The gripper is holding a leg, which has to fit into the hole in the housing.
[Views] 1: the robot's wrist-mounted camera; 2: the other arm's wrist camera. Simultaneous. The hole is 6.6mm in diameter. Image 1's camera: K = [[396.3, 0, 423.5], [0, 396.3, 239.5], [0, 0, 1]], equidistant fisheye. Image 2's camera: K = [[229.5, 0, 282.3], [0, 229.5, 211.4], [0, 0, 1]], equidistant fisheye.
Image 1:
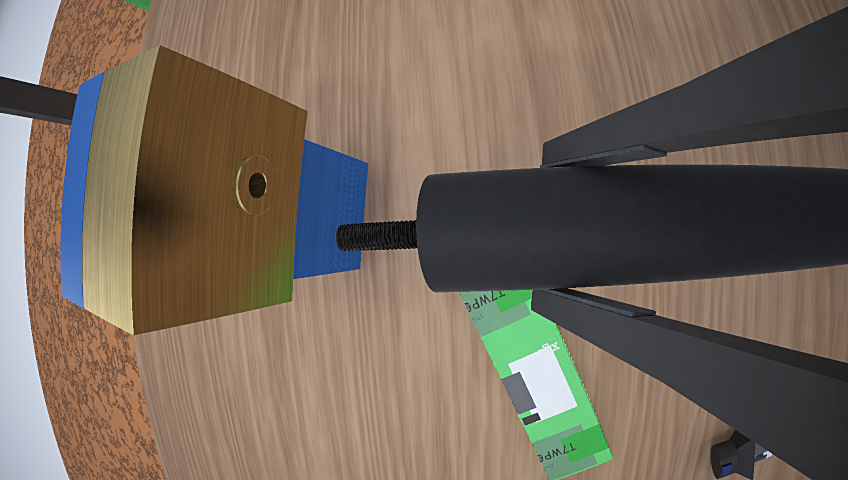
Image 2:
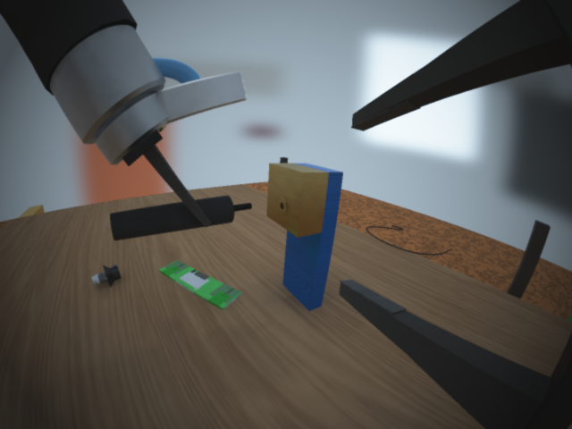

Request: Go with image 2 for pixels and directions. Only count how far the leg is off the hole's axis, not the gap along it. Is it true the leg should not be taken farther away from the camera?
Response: Yes

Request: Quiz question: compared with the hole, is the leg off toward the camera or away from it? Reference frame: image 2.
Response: Away from it

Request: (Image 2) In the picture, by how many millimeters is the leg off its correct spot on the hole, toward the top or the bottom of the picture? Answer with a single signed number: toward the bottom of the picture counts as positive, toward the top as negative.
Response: -3 mm

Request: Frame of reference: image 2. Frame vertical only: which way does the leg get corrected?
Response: Toward the bottom

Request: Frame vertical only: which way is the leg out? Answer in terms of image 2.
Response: Toward the top

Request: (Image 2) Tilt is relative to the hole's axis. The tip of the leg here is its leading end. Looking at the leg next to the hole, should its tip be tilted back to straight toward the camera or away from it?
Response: Its tip should be tilted back toward the camera.

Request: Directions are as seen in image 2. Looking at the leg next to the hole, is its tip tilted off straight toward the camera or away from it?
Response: Its tip is tilted off away from the camera.

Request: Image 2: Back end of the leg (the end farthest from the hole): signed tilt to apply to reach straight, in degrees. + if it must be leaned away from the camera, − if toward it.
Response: 7°

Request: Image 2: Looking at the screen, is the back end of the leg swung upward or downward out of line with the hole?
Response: downward

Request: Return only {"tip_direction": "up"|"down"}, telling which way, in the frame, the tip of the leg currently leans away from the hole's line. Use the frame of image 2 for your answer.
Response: {"tip_direction": "up"}

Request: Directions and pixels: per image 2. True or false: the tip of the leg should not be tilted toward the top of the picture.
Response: True
